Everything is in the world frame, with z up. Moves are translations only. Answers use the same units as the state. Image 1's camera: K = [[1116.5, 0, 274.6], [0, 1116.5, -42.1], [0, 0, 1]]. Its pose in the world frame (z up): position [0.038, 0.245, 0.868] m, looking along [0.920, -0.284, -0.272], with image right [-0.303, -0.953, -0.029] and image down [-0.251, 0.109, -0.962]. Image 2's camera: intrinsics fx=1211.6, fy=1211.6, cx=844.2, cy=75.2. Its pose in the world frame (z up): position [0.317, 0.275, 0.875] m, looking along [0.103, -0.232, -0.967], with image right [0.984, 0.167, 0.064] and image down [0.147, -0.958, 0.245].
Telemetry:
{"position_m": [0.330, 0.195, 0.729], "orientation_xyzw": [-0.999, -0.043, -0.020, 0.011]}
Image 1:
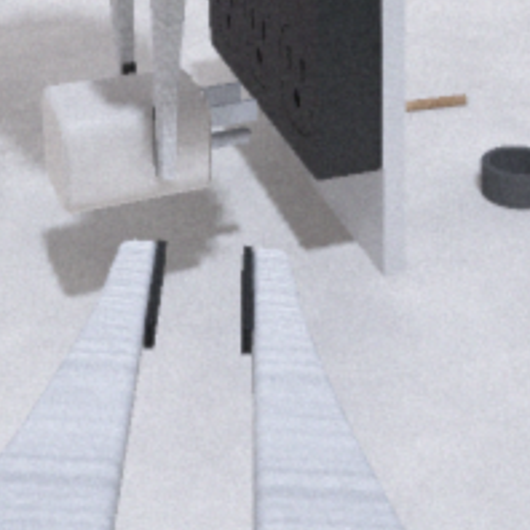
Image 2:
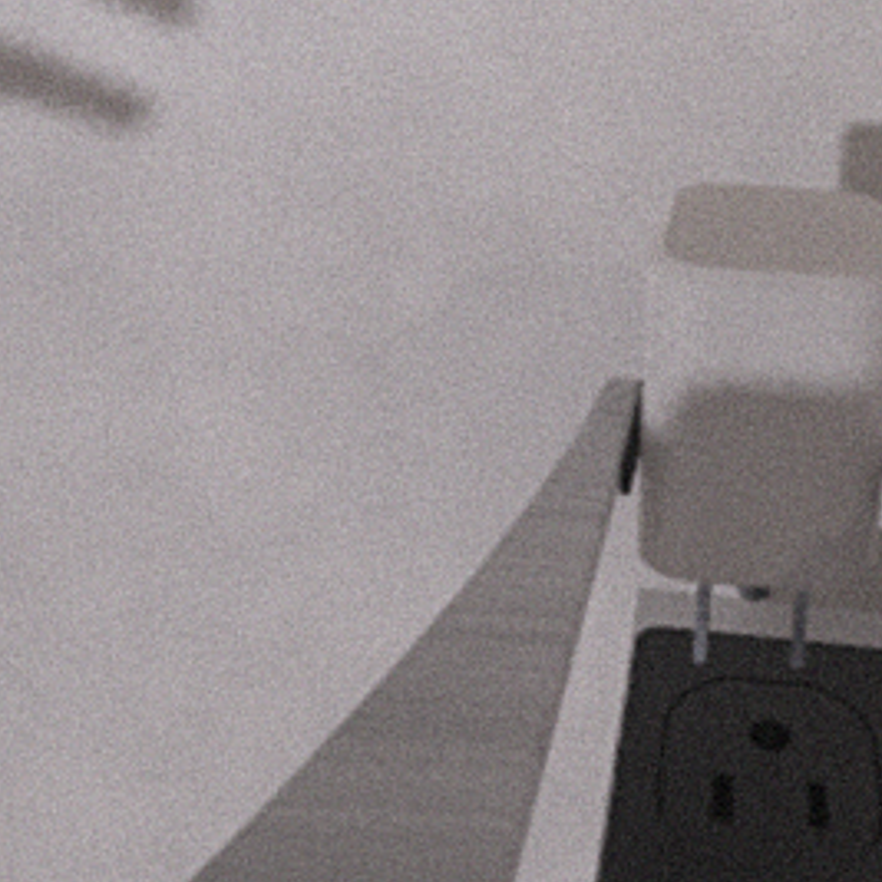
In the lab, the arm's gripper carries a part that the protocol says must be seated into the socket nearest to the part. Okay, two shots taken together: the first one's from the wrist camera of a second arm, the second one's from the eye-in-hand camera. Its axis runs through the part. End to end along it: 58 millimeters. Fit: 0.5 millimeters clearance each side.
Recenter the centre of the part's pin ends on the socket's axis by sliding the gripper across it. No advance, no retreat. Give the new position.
[0.335, 0.195, 0.736]
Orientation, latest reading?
[-0.999, -0.043, -0.020, 0.011]
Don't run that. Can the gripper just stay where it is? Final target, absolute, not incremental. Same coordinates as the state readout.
[0.330, 0.195, 0.729]
